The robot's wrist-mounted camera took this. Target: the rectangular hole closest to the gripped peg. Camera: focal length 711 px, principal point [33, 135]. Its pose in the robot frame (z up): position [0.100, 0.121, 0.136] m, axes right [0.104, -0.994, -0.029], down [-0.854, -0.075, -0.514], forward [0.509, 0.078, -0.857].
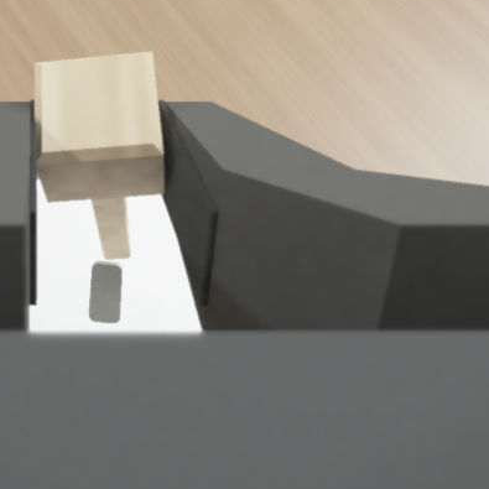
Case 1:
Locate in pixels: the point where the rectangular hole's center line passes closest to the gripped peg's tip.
[113, 248]
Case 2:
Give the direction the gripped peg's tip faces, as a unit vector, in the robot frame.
[0.01, -0.13, -0.99]
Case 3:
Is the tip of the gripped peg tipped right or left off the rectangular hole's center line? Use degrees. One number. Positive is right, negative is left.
8
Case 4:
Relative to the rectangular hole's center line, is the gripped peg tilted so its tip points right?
yes
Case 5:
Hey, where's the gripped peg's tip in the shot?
[115, 230]
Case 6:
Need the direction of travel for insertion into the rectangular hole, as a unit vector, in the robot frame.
[0.00, 0.00, -1.00]
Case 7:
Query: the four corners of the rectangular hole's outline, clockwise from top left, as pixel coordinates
[91, 259], [123, 262], [120, 324], [87, 321]
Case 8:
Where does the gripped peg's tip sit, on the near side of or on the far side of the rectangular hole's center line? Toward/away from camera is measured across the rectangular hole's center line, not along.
far side
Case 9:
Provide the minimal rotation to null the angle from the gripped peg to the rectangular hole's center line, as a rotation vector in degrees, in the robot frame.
[8, 1, 0]
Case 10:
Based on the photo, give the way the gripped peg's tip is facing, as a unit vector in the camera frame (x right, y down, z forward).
[0.16, 0.51, 0.84]
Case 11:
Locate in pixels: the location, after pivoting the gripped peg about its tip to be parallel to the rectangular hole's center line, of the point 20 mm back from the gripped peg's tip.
[126, 169]
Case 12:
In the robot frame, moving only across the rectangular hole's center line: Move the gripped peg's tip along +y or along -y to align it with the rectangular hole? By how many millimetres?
0 mm
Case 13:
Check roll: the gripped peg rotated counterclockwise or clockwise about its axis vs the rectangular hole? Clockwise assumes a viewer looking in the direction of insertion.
counterclockwise
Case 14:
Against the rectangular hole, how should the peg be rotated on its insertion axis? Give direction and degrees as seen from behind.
Clockwise 6°
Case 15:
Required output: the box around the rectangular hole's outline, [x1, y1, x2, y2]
[87, 259, 123, 324]
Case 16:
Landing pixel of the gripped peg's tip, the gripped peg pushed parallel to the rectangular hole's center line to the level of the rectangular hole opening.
[107, 275]
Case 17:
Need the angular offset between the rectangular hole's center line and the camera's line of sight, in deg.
19
